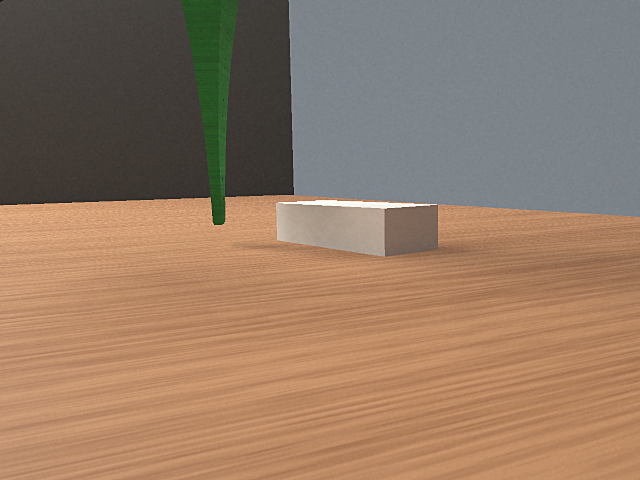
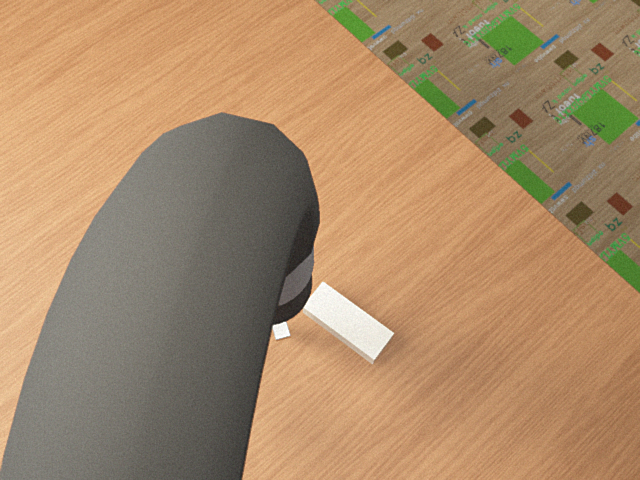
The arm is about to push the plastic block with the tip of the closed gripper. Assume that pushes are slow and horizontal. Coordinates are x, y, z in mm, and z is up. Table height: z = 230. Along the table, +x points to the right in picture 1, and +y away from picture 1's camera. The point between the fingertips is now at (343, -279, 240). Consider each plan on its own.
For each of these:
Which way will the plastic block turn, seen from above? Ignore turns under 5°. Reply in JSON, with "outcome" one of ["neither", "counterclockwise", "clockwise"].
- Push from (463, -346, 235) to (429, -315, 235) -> {"outcome": "neither"}
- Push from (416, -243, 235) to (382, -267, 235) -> {"outcome": "counterclockwise"}
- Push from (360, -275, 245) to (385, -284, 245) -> {"outcome": "clockwise"}
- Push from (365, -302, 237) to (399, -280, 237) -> {"outcome": "clockwise"}
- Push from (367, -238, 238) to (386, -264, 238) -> {"outcome": "neither"}
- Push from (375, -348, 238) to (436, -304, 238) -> {"outcome": "counterclockwise"}
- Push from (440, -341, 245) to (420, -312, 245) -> {"outcome": "neither"}
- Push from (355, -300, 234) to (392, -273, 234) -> {"outcome": "clockwise"}
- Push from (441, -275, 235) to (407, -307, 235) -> {"outcome": "clockwise"}
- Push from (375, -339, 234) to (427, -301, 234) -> {"outcome": "counterclockwise"}
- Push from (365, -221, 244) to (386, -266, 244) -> {"outcome": "neither"}
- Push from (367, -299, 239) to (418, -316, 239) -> {"outcome": "counterclockwise"}
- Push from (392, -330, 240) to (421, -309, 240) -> {"outcome": "counterclockwise"}
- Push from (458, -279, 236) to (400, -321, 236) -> {"outcome": "clockwise"}
